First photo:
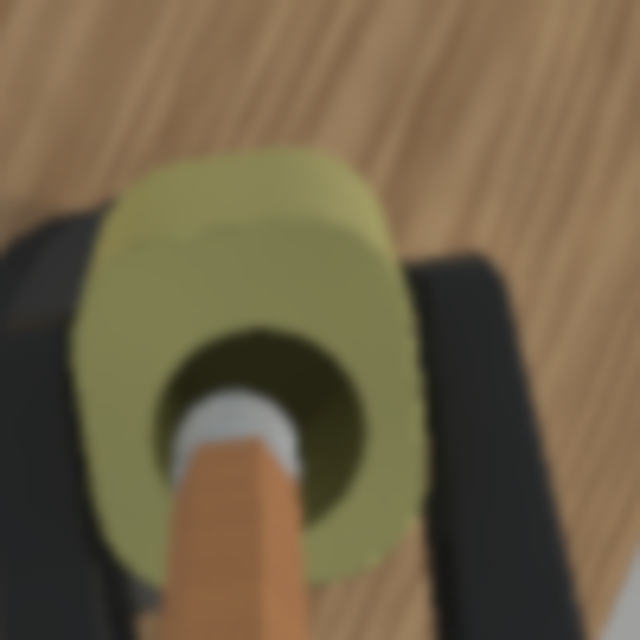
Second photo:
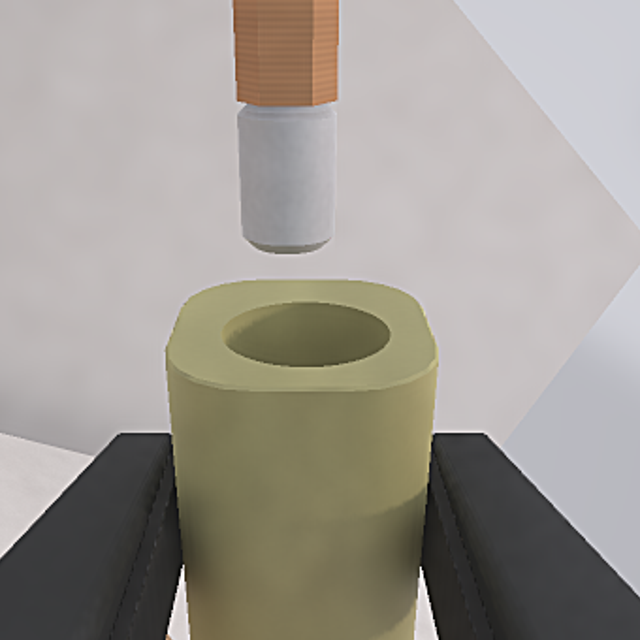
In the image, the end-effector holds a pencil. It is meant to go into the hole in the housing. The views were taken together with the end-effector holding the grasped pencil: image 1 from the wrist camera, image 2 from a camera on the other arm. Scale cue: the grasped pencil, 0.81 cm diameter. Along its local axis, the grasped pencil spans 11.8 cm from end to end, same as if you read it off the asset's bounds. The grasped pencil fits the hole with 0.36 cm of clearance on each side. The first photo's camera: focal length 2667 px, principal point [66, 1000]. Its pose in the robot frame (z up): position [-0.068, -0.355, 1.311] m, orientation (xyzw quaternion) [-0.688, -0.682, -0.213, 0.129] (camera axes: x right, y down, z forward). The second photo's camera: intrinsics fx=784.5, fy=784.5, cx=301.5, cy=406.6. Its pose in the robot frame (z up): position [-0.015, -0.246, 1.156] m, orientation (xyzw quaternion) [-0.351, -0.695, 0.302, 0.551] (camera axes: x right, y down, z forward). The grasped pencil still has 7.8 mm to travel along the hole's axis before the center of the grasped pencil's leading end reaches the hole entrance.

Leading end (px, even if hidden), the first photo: [235, 449]
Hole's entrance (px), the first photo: [258, 436]
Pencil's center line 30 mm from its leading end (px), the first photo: [233, 572]
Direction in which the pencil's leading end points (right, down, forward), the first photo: [0.06, -0.43, 0.90]
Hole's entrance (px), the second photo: [305, 331]
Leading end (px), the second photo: [288, 244]
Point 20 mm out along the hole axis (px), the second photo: [306, 96]
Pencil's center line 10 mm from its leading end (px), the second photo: [287, 124]
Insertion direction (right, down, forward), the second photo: [0.00, 0.88, 0.47]
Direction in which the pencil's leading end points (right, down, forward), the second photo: [0.00, 0.88, 0.47]
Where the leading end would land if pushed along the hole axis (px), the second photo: [289, 326]
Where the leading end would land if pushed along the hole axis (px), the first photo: [235, 423]

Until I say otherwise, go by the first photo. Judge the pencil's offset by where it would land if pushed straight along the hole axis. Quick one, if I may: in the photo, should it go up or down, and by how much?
Down, 0.9 mm

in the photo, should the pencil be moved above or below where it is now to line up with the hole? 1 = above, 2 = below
2
